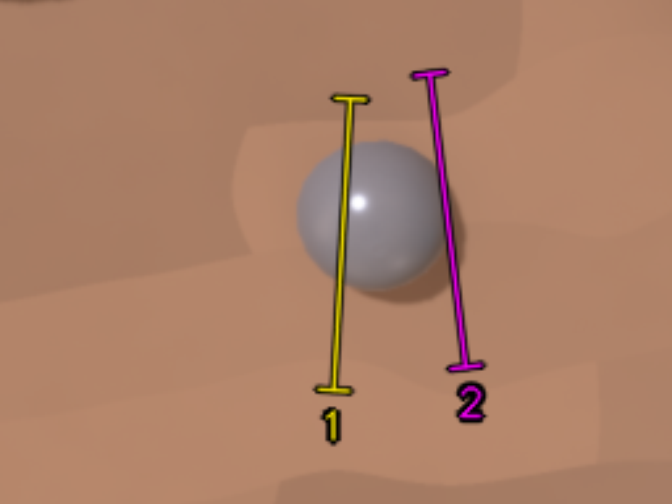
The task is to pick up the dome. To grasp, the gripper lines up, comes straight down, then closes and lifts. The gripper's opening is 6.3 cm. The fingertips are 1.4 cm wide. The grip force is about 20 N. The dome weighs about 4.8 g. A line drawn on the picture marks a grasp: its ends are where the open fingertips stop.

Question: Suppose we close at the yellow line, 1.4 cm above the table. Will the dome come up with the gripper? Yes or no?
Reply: No
